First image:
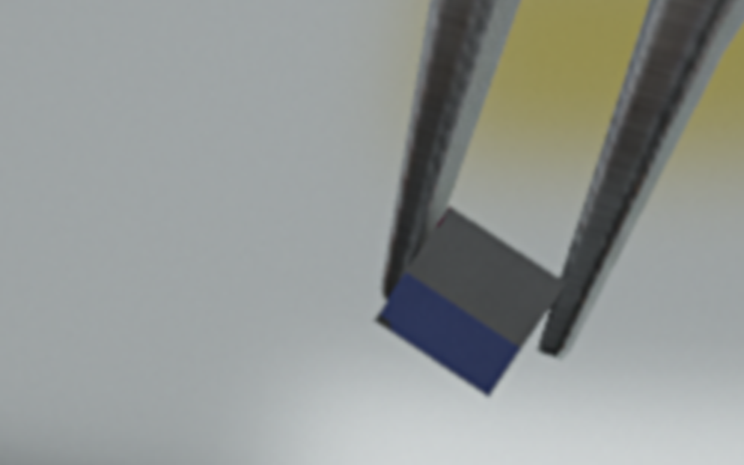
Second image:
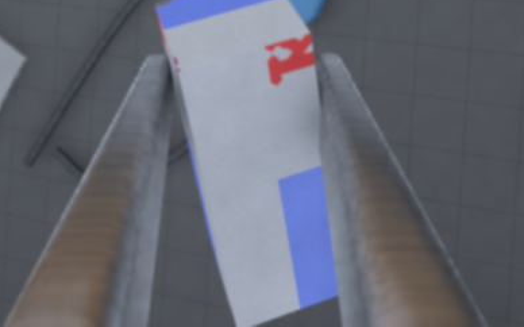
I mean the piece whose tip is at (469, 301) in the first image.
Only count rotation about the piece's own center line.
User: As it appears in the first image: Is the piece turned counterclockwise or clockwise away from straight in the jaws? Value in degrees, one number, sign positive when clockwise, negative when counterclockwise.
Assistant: +16

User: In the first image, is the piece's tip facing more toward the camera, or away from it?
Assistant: Toward

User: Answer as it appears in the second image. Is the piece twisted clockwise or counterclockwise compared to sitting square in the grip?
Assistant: Counterclockwise

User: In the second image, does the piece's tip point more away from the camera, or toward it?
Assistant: Away

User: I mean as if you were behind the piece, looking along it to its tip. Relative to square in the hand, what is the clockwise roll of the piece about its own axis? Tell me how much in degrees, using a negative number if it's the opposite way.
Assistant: -16
